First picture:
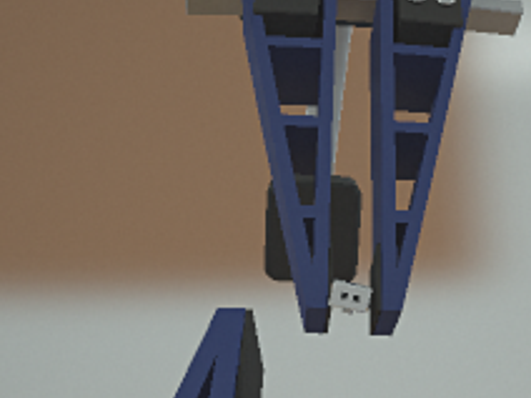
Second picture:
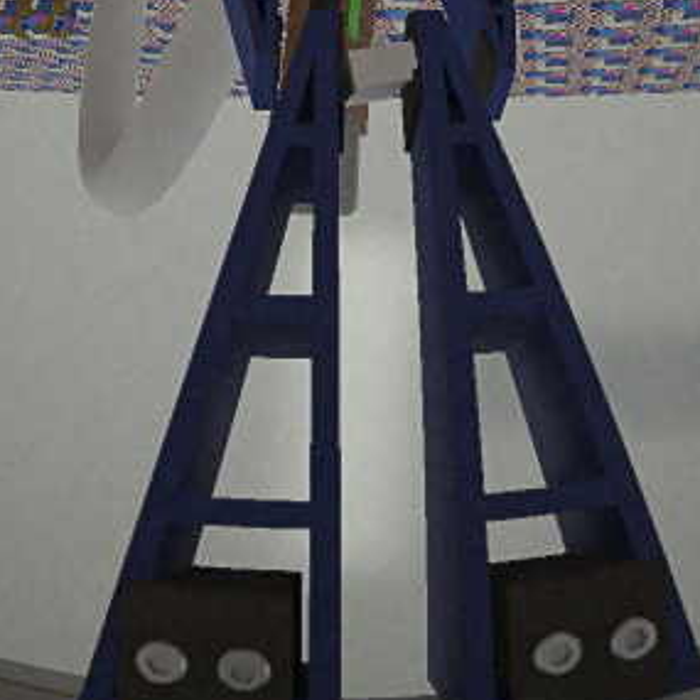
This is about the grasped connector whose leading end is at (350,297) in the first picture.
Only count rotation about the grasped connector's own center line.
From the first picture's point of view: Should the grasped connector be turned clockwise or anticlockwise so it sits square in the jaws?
anticlockwise
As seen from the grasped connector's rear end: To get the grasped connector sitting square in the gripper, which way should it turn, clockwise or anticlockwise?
clockwise
